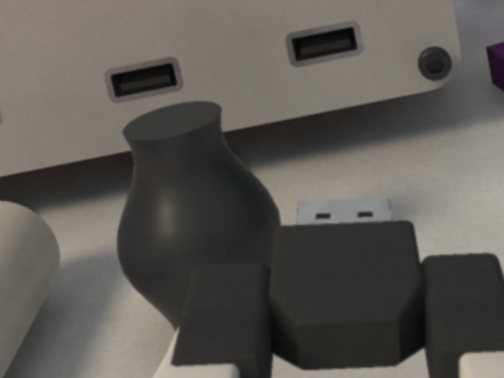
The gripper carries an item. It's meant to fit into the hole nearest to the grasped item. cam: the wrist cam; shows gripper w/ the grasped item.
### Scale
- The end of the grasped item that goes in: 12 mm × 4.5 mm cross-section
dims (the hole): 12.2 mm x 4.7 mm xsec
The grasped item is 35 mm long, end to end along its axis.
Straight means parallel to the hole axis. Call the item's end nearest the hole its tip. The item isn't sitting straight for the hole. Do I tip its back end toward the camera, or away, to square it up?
Away

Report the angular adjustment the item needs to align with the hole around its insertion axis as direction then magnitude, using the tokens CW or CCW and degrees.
CCW 9.1

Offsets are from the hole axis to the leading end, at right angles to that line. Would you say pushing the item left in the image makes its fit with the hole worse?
No

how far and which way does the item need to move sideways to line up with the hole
1.0 mm left

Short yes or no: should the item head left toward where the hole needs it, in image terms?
Yes

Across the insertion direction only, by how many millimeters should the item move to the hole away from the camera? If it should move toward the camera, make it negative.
+0.7 mm

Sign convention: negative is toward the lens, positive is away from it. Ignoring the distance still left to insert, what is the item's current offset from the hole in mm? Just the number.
-0.7
